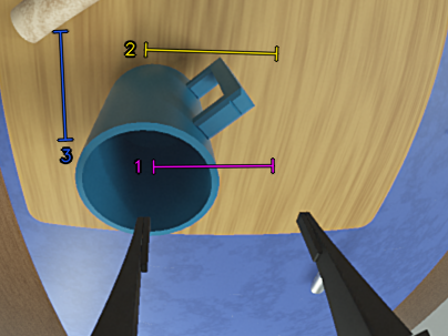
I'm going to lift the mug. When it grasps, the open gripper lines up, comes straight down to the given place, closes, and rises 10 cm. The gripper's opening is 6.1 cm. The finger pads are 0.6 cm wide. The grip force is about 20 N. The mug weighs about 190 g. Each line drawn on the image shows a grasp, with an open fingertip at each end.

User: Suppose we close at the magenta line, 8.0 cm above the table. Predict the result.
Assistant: It's held firmly, and lifts cleanly.
